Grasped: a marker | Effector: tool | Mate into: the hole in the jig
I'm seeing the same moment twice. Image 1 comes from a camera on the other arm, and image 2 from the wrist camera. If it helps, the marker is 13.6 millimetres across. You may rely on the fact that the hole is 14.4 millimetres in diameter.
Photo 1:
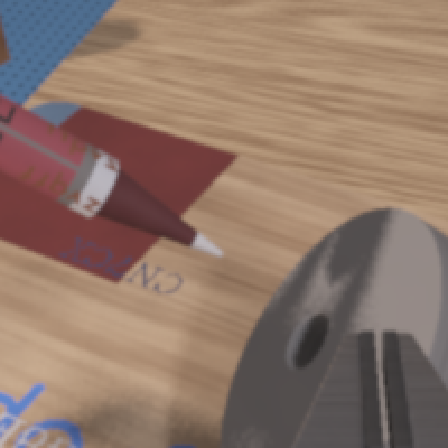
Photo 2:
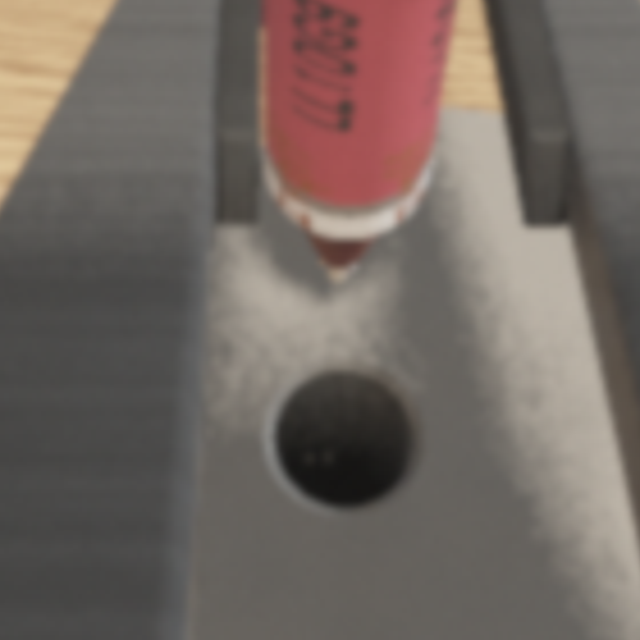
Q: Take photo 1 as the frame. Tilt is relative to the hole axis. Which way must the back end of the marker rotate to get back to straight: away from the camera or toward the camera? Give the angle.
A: Toward the camera, 2°
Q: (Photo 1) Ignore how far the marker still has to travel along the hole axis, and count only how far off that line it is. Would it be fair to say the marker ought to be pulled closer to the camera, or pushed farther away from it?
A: pulled
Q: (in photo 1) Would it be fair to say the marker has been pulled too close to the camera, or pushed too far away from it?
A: pushed
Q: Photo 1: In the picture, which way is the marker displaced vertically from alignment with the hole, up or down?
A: Up
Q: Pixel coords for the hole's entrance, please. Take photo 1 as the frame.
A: (307, 339)
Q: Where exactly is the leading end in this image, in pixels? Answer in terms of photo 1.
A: (221, 254)
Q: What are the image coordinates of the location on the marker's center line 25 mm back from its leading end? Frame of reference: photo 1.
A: (124, 201)
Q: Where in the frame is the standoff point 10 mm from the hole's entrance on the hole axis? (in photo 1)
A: (273, 321)
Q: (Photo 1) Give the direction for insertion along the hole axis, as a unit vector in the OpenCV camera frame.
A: [0.77, 0.40, 0.49]
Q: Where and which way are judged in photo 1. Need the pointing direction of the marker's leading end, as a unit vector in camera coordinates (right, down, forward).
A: [0.78, 0.41, 0.47]
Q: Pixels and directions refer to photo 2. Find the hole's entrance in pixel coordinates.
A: (343, 436)
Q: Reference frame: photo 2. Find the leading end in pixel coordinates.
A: (337, 274)
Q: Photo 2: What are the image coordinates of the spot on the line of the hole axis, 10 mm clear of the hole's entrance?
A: (349, 411)
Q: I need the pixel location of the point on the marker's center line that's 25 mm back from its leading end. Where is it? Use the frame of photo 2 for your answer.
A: (345, 182)
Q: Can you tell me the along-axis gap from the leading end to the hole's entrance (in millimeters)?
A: 29 mm
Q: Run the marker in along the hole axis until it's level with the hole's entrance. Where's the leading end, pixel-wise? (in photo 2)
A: (323, 360)
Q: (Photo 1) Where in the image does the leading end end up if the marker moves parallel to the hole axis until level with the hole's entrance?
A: (318, 308)
